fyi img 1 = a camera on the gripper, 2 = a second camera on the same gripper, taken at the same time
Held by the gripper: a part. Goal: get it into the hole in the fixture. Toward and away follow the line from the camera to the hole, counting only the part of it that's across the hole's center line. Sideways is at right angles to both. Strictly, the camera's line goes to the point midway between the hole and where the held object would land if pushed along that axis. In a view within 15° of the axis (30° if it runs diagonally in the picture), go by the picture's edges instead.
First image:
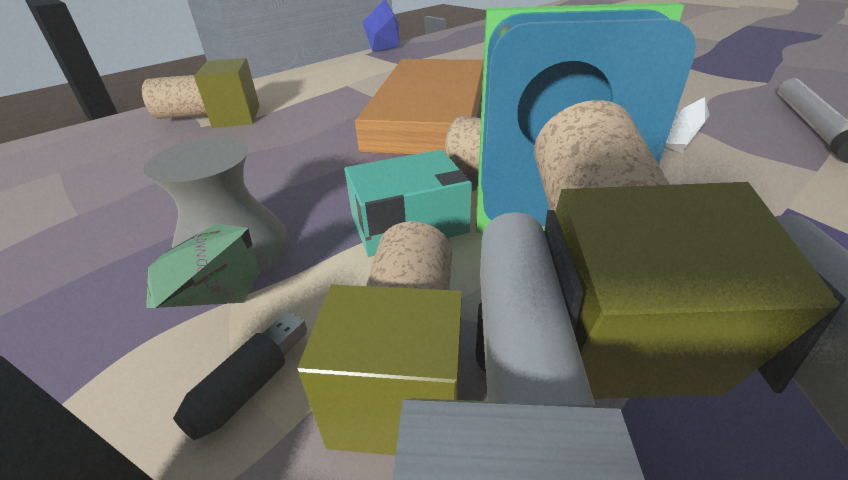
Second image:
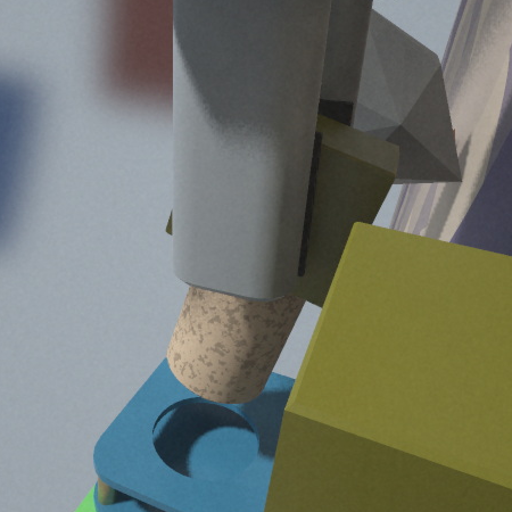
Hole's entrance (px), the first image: [564, 109]
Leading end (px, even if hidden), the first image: [580, 138]
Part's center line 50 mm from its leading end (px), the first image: [643, 287]
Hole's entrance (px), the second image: [206, 434]
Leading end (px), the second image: [214, 370]
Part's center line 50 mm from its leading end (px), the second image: [286, 196]
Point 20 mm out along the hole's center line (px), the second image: [213, 377]
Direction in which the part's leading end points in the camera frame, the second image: [-0.31, 0.85, 0.43]
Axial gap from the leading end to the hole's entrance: 2.24 cm
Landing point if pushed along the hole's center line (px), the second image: [206, 434]
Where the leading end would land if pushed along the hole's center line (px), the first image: [564, 109]

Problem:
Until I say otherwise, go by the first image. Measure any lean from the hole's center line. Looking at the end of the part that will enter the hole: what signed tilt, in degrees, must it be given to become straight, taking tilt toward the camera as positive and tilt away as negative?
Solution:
-12°

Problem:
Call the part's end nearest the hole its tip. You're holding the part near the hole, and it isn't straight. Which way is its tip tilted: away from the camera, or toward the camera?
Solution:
toward
